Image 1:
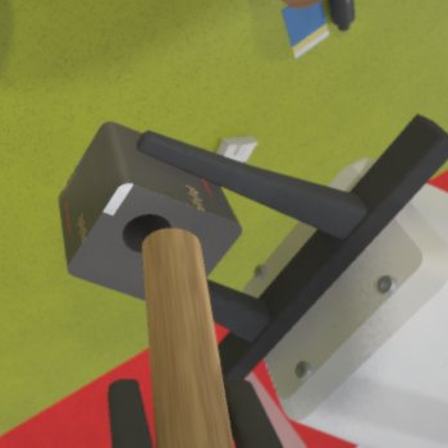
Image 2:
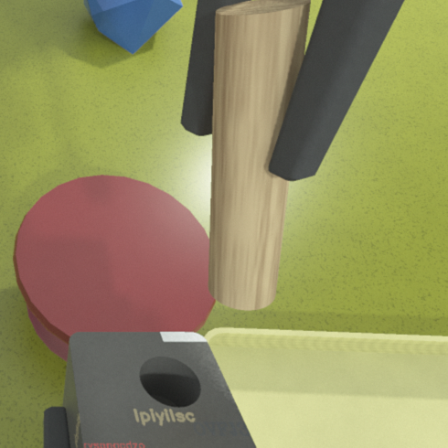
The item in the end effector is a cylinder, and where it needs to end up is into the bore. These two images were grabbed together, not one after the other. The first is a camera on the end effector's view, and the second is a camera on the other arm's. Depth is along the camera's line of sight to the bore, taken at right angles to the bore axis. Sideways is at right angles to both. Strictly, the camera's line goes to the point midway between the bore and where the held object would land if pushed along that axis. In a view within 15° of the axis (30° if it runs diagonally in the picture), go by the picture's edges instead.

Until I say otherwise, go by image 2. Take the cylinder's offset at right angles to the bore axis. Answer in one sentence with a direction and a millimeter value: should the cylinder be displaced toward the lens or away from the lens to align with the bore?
It should be displaced 11.2 mm toward the lens.
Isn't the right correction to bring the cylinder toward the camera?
Yes
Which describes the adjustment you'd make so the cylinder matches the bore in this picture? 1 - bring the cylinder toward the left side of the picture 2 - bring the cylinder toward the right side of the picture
1
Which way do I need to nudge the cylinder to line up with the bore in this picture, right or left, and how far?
Left, 7.1 mm
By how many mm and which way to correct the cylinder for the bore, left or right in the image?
7.1 mm left
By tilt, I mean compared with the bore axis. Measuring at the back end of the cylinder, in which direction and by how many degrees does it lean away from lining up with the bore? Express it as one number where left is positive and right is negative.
+11°
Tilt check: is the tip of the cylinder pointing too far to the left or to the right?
right
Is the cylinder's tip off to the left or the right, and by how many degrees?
The right, 11°
